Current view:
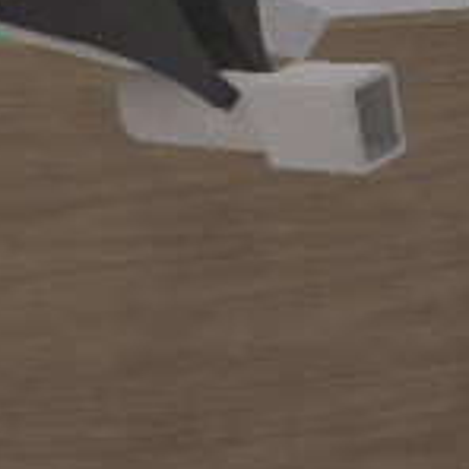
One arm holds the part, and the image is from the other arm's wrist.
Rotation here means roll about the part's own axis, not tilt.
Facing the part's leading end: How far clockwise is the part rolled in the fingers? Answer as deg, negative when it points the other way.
-27
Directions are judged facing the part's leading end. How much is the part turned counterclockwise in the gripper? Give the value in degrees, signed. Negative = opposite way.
27
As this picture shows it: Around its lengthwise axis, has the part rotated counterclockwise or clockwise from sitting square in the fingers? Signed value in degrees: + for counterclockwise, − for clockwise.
27
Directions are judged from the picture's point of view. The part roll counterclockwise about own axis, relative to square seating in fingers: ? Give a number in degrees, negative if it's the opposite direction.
27
